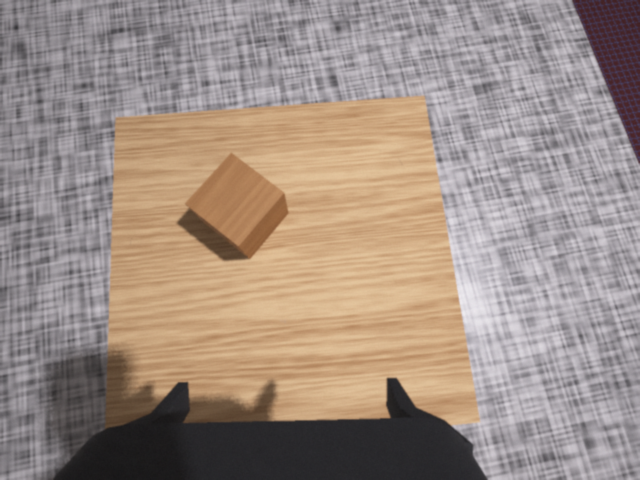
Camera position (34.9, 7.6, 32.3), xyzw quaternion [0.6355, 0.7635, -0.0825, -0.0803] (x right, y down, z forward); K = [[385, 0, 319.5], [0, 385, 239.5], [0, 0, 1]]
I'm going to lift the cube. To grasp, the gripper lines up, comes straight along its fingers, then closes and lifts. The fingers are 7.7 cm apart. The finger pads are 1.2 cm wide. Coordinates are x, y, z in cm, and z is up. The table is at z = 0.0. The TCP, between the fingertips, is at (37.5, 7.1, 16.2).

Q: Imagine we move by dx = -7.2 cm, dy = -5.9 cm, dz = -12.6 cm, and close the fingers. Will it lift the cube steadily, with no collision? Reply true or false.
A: false

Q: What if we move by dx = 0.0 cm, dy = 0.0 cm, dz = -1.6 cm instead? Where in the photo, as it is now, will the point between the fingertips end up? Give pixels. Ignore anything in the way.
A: (290, 388)

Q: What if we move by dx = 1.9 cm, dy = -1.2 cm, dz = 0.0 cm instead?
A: (247, 439)
